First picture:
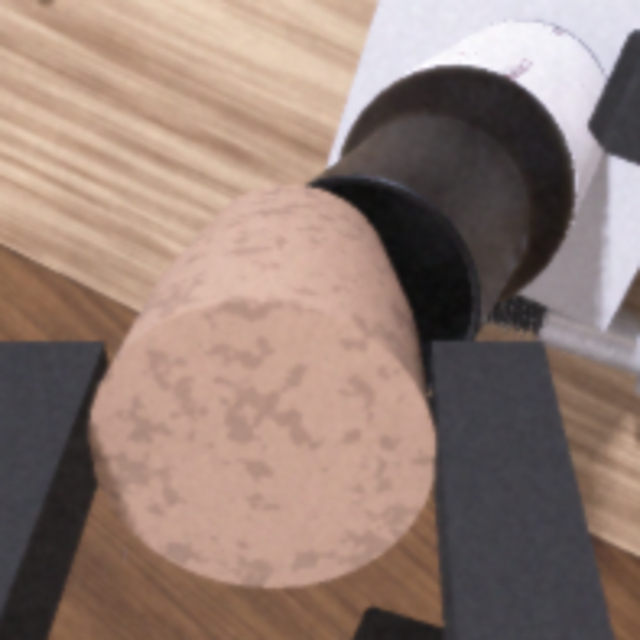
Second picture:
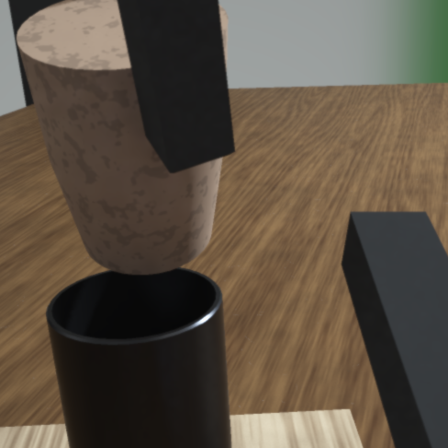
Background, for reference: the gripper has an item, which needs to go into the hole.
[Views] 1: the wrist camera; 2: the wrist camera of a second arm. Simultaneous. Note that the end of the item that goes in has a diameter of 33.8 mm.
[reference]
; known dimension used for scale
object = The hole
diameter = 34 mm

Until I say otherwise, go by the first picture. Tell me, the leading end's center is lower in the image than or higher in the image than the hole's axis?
higher
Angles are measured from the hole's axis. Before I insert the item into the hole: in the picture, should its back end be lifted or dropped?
Lifted
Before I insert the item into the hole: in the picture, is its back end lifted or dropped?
Dropped
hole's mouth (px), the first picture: (361, 296)
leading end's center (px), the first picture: (292, 277)
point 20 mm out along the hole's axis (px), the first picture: (317, 347)
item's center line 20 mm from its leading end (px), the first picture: (281, 345)
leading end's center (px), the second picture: (147, 232)
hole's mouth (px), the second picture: (134, 299)
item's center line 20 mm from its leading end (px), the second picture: (137, 150)
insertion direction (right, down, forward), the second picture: [0.08, 0.92, 0.39]
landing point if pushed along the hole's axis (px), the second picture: (152, 281)
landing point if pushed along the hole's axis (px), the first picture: (319, 253)
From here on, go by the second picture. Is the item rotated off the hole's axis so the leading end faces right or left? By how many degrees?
right, 1°
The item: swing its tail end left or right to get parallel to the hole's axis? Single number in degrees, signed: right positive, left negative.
1
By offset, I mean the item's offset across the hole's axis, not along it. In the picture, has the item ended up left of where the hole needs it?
No
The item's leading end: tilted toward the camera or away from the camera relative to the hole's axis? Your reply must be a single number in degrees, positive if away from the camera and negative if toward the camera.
17
